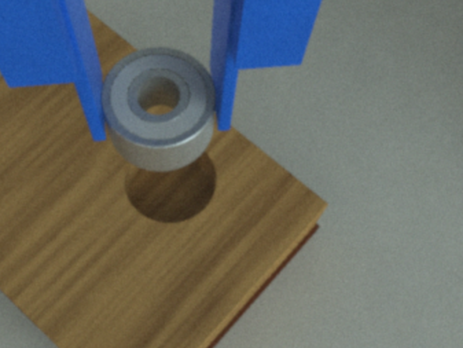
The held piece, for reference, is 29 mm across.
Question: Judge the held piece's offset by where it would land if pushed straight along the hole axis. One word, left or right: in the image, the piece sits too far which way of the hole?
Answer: left
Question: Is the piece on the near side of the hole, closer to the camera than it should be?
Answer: No
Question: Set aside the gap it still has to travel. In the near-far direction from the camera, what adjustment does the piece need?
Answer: Move it nearer the camera.
